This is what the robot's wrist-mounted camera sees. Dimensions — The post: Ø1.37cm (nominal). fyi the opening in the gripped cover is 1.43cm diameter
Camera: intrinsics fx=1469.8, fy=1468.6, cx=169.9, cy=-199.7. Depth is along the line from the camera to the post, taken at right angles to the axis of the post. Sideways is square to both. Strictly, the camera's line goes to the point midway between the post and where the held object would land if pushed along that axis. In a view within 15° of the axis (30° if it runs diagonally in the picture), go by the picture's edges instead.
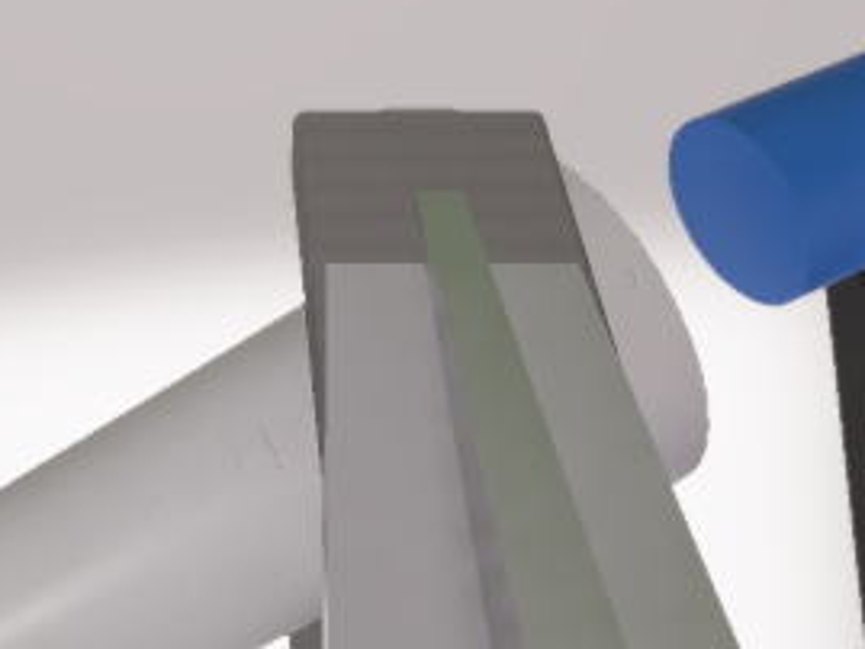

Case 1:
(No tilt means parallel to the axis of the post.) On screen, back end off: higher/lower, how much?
Lower, 5°
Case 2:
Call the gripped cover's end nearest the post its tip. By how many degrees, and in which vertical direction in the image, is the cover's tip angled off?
5° up
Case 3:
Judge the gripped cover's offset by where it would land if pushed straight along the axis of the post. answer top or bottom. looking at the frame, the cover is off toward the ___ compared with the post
bottom
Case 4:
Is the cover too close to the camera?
No.
